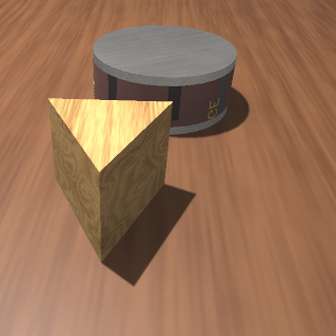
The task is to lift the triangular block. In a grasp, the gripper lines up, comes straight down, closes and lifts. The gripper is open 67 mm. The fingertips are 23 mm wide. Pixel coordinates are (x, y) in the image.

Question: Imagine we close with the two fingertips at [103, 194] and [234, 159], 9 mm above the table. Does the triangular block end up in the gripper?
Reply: No
